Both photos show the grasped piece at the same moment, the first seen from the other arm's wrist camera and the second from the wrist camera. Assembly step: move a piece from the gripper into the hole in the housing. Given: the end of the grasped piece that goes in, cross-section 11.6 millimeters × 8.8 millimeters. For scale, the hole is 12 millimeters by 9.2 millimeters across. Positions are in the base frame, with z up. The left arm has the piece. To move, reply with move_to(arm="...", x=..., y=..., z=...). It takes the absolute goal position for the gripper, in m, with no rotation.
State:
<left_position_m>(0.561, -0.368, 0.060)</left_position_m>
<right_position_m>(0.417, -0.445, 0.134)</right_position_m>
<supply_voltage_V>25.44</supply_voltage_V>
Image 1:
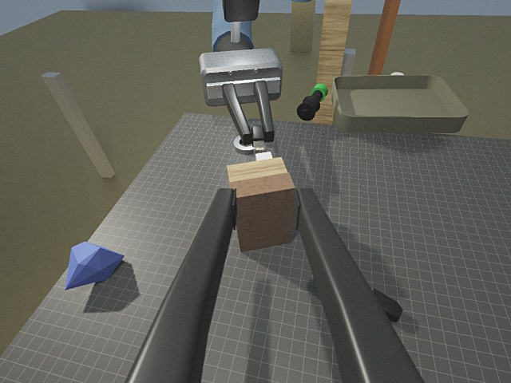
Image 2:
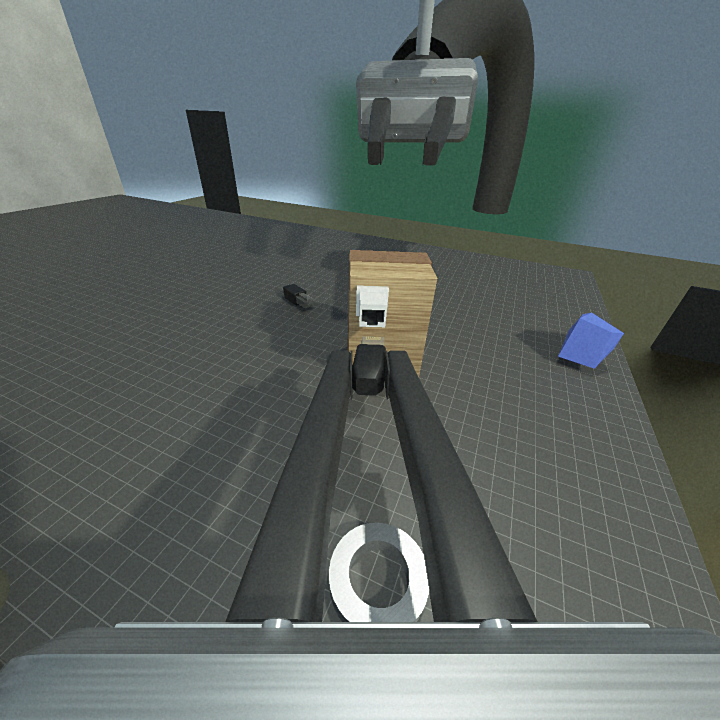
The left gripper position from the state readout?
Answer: (0.561, -0.368, 0.060)
